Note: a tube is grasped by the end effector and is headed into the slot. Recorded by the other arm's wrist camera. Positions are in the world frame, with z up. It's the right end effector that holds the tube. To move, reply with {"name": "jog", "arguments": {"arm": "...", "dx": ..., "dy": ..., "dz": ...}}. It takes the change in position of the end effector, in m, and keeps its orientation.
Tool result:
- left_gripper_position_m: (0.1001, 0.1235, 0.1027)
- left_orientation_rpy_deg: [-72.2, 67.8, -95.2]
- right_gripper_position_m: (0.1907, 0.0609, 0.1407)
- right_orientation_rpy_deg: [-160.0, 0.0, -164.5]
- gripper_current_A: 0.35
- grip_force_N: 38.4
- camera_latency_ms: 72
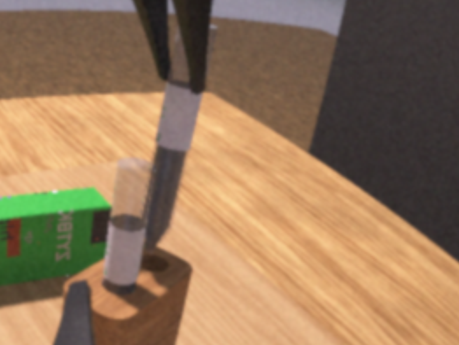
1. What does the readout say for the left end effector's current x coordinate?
0.1001 m
